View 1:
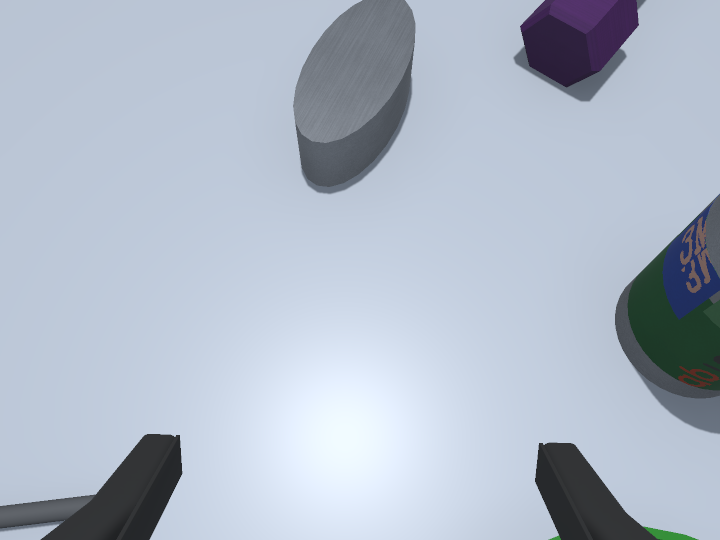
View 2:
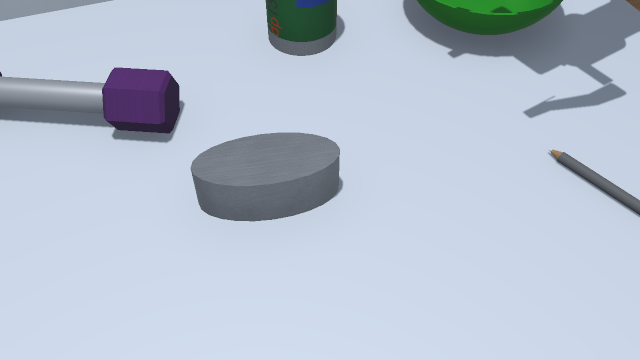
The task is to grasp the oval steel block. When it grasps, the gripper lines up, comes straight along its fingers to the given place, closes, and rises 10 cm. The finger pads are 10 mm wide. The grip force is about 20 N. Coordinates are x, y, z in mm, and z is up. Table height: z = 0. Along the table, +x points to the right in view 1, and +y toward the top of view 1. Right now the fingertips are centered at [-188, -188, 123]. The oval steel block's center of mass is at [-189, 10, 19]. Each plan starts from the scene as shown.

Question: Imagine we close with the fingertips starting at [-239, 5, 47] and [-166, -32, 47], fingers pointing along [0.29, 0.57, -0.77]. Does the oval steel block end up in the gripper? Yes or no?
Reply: No

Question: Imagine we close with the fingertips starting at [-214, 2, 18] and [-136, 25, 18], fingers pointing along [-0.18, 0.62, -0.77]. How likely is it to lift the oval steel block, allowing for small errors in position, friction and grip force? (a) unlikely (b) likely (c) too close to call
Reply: a

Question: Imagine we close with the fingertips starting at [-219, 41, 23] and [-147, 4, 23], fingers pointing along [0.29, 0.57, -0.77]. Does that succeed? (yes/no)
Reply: yes

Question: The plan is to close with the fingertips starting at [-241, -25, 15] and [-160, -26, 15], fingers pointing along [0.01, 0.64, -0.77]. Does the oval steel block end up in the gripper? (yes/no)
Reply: no

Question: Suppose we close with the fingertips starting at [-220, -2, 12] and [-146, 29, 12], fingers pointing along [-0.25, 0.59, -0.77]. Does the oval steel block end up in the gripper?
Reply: No

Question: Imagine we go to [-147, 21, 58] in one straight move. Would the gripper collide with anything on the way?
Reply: No.

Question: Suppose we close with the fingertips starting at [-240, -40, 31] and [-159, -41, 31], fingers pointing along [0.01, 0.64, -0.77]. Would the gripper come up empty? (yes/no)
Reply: yes

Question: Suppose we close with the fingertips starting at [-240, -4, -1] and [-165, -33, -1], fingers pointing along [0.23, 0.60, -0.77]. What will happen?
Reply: A finger hits the table on the way in.

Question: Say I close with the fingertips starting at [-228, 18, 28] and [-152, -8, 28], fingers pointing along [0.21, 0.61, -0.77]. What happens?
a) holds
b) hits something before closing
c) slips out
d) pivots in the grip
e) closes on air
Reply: a

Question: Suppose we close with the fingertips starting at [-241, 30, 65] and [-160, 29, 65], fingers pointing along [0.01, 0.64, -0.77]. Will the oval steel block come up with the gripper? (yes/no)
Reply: no
